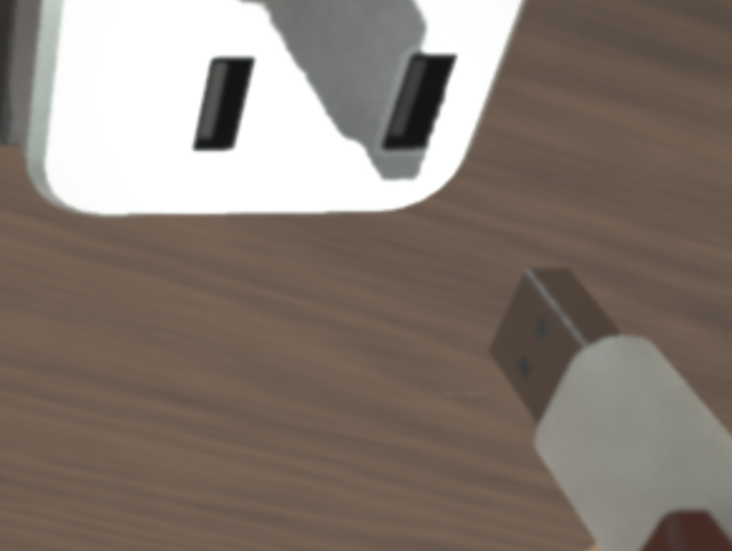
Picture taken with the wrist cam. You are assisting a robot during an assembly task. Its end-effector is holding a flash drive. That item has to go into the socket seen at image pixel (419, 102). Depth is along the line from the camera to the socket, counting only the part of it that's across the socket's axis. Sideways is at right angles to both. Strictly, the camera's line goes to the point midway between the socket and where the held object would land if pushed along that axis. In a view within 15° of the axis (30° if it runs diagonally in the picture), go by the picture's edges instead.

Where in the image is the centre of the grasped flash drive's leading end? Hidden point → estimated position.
[526, 309]
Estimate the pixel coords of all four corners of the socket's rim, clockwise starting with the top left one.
[411, 51], [461, 50], [426, 149], [379, 150]
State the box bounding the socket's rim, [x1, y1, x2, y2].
[379, 50, 461, 150]
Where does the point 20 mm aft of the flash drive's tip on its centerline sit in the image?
[639, 462]
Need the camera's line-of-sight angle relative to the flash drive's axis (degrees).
52°
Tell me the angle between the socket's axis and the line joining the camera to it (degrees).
42°
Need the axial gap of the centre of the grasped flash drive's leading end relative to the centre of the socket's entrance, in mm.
16 mm
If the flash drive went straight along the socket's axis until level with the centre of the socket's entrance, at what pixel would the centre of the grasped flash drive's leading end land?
[454, 213]
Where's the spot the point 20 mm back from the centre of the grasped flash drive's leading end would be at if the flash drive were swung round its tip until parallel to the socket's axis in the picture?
[640, 462]
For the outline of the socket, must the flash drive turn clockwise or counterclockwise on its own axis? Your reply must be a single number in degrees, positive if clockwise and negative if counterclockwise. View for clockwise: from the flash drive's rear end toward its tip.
0
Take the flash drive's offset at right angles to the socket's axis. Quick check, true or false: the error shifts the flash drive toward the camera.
False
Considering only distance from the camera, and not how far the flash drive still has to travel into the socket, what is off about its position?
It is too far from the camera
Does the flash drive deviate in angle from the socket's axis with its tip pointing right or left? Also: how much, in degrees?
0°
